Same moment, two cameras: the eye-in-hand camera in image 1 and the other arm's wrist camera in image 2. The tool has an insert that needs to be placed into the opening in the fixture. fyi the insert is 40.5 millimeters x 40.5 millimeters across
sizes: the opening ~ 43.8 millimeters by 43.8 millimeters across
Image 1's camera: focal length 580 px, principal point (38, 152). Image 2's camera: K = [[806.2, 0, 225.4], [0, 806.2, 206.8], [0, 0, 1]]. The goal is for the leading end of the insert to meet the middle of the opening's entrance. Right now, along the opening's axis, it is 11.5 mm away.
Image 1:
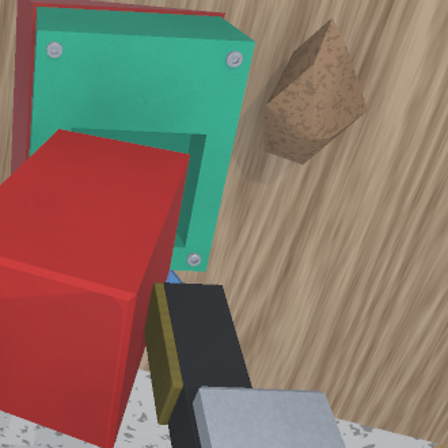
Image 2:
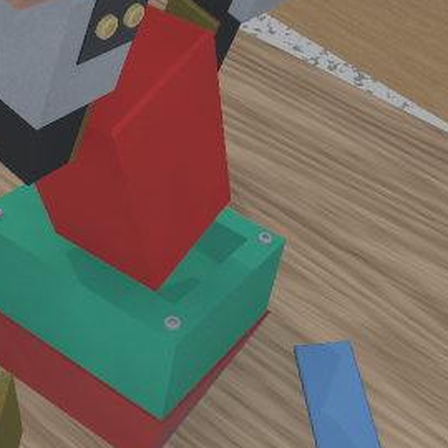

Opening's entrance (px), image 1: (131, 190)
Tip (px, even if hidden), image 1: (115, 198)
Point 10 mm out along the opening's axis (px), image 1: (135, 205)
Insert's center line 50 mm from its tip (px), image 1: (64, 286)
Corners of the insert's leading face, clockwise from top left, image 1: (63, 131), (186, 155), (167, 264), (54, 236)
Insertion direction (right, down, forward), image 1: [0.00, -0.42, 0.91]
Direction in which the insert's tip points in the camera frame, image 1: [0.36, -0.35, 0.86]
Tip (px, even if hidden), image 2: (144, 218)
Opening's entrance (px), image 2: (160, 239)
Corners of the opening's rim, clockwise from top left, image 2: (67, 239), (148, 184), (248, 239), (174, 305)
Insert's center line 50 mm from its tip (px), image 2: (117, 114)
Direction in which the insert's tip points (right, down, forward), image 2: [0.07, 0.58, 0.81]
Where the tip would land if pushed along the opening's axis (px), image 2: (140, 245)
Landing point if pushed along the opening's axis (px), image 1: (111, 181)

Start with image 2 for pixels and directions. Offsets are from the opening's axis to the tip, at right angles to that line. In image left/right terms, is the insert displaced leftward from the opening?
Yes

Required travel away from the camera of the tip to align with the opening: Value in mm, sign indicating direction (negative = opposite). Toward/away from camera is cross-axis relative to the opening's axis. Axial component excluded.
4.3

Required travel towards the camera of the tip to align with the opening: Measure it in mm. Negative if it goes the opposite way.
-4.3

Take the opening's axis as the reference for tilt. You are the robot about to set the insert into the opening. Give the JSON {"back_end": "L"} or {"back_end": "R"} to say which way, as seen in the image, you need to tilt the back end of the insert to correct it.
{"back_end": "R"}

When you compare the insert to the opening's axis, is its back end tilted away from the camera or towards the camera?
Towards

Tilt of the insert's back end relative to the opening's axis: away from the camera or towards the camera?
Towards
